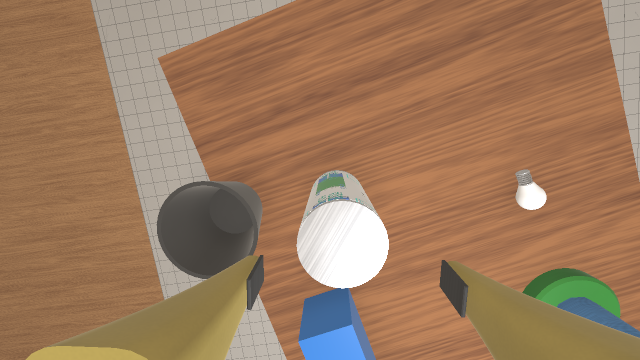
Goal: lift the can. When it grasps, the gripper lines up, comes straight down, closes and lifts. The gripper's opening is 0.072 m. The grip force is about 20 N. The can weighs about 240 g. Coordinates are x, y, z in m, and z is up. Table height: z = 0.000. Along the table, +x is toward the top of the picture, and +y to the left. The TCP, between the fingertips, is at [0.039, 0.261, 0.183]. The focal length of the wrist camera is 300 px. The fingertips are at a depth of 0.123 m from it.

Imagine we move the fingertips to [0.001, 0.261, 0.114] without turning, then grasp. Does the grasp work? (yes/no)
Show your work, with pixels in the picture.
Open fingertips: [288, 274] and [398, 277]
Their height above the table: 0.114 m
Way in: clear.
The fingers overlap it by 0.020 m from their tips.
They meet a corner or a slope.
That's too steep for friction to hold.
Answer: no
